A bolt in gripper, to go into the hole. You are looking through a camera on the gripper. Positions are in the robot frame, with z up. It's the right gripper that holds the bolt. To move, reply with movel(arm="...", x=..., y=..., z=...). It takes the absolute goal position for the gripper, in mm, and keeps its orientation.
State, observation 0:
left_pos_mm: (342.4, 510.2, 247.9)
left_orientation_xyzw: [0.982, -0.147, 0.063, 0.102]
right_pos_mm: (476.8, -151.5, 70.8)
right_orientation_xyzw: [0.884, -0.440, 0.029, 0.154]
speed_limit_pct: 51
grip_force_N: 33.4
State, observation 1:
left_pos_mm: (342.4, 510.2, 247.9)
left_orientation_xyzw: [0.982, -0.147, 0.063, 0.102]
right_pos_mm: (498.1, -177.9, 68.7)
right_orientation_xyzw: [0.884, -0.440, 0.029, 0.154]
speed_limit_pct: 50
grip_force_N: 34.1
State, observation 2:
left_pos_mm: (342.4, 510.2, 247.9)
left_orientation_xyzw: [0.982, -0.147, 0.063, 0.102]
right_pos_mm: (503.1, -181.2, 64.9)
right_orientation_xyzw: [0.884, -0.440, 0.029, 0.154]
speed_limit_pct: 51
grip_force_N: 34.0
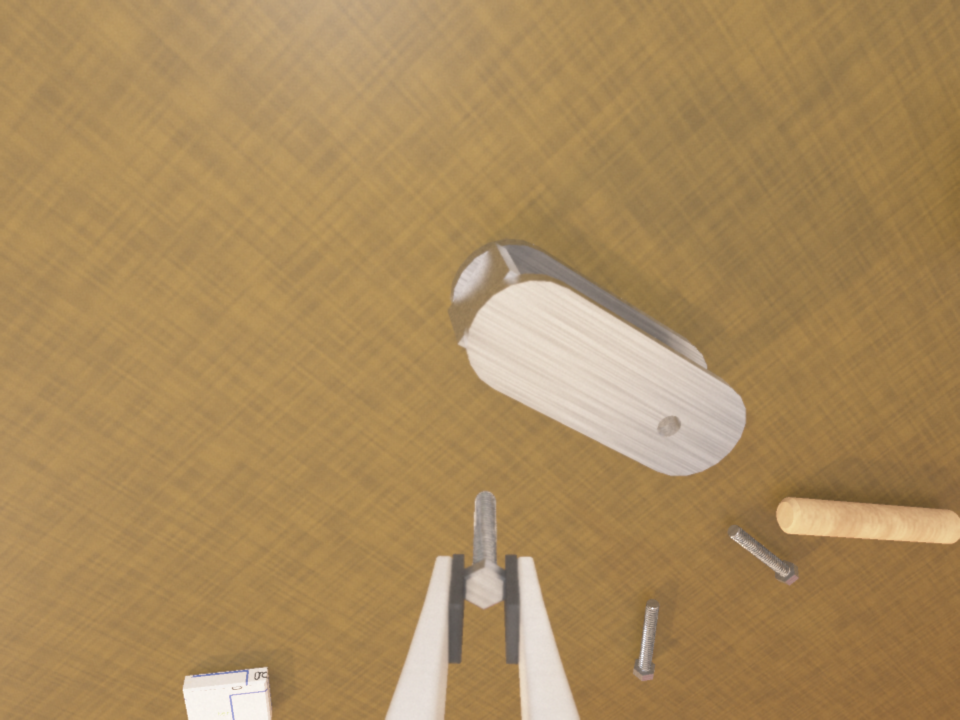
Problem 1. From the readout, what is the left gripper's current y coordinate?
510.2

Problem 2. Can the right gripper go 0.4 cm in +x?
movel(arm="right", x=507.1, y=-181.2, z=64.9)

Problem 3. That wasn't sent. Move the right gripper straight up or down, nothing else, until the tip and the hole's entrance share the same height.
movel(arm="right", x=503.1, y=-181.2, z=48.6)
